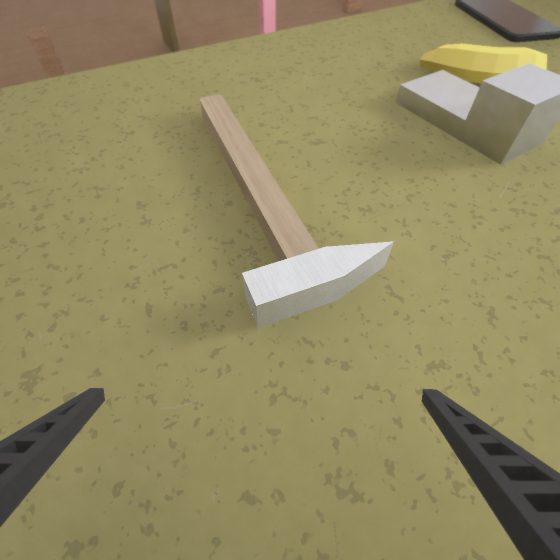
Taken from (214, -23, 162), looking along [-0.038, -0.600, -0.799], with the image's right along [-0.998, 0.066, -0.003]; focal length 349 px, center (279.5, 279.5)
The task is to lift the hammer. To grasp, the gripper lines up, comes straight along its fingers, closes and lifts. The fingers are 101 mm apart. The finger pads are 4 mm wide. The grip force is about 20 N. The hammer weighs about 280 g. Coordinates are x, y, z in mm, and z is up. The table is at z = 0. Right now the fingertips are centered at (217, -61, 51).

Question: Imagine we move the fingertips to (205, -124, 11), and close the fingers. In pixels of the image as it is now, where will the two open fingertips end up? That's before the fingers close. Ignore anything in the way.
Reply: (187, 299) and (382, 300)

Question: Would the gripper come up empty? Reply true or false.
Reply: true

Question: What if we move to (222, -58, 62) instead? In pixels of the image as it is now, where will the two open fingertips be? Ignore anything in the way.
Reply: (71, 394) and (422, 396)

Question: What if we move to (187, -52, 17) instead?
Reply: (215, 441) and (478, 443)

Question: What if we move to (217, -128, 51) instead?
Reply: (140, 240) and (373, 240)

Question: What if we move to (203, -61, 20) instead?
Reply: (174, 418) and (433, 419)

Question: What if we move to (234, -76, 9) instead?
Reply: (114, 395) and (344, 396)

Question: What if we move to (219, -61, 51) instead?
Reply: (98, 394) and (416, 395)

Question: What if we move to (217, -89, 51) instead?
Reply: (122, 318) and (398, 319)
